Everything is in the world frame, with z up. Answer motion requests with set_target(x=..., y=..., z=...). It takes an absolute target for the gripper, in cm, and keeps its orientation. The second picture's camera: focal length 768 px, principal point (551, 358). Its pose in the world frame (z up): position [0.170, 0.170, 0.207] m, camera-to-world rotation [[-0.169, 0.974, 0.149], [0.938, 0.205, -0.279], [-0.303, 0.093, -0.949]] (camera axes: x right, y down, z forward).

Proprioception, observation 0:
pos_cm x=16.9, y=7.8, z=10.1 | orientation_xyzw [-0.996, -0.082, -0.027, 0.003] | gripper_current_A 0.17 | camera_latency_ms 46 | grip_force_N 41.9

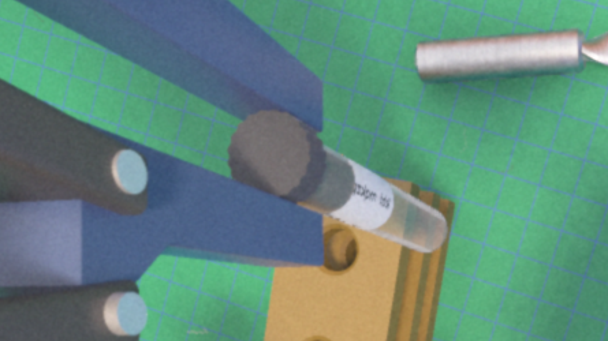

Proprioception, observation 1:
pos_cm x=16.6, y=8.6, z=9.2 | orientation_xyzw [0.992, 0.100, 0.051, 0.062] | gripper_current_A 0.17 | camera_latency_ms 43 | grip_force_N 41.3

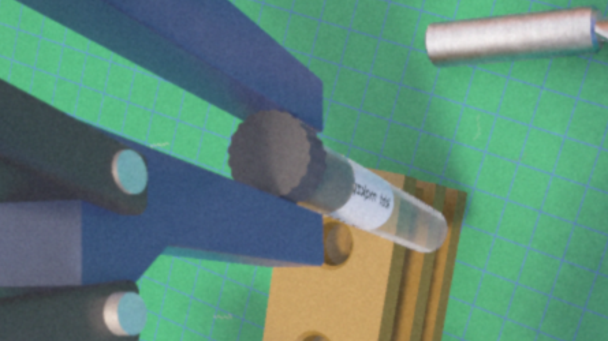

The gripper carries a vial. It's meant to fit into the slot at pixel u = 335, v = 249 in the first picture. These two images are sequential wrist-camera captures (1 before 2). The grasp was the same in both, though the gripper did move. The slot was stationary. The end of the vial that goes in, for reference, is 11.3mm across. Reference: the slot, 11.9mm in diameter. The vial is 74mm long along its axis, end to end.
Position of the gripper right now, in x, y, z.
x=16.6, y=8.6, z=9.2
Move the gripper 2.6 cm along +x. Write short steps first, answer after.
Now at x=16.6, y=8.6, z=9.2
Move by x=2.6, y=0.0, z=0.0
x: 16.6 + 2.6 = 19.2
y: 8.6 + 0.0 = 8.6
z: 9.2 + 0.0 = 9.2
=> set_target(x=19.2, y=8.6, z=9.2)
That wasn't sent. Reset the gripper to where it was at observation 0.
set_target(x=16.9, y=7.8, z=10.1)
